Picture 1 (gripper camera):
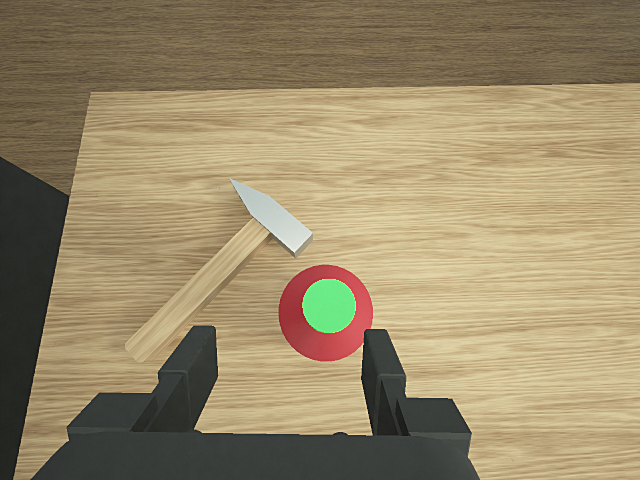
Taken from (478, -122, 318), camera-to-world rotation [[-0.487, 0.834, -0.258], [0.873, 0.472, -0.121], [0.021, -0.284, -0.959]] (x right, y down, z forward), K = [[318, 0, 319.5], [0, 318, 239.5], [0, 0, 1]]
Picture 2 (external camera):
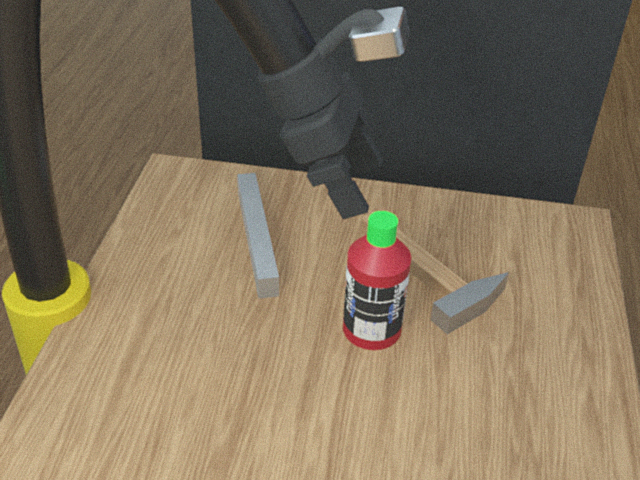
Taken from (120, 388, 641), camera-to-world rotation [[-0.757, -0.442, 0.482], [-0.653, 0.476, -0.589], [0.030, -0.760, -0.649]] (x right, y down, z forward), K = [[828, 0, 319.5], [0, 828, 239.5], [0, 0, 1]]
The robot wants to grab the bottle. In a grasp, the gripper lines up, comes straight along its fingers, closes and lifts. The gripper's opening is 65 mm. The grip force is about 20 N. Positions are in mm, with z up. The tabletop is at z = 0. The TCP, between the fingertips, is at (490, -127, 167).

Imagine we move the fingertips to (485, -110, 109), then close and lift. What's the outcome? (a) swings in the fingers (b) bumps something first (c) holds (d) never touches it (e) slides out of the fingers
e

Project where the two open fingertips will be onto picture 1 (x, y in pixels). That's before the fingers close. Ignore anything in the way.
(271, 353) and (376, 355)

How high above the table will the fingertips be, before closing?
109 mm

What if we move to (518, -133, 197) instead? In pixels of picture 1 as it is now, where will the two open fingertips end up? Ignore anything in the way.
(129, 424) and (323, 427)

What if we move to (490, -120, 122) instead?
(249, 354) and (361, 356)

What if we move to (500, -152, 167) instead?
(156, 343) and (301, 346)

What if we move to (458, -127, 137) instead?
(265, 296) and (380, 298)

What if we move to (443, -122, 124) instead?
(287, 281) and (392, 283)

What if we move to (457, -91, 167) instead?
(324, 326) and (464, 328)

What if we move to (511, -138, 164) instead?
(170, 381) and (317, 384)
